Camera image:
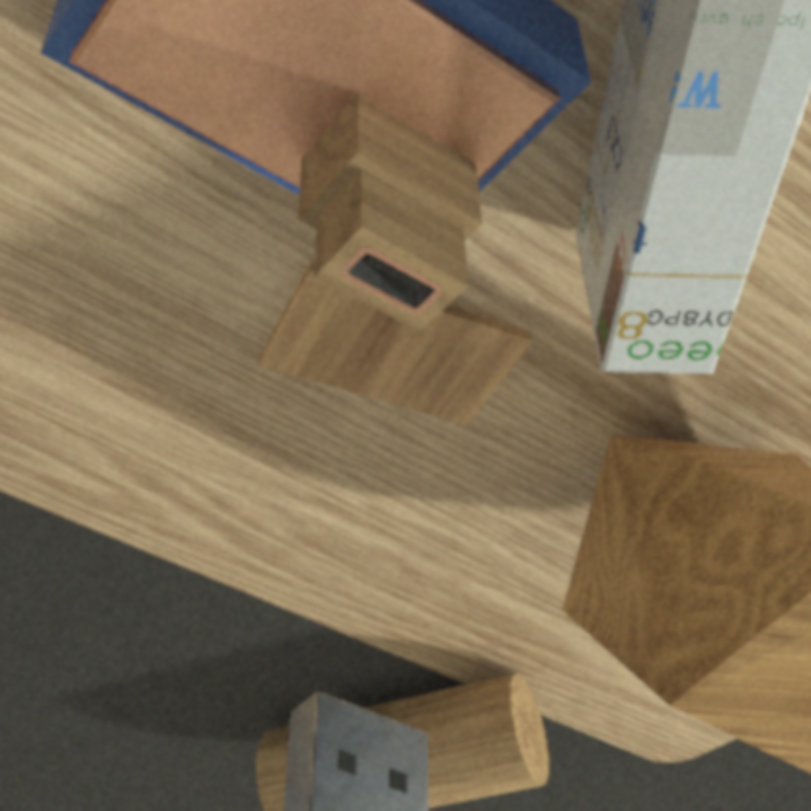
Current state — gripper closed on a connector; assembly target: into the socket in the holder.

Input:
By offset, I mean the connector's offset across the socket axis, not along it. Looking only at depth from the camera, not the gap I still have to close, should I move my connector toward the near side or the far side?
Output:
Toward the far side.
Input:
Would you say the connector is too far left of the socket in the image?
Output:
Yes
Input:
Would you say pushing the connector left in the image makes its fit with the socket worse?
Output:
Yes
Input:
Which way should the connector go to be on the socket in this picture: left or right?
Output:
right
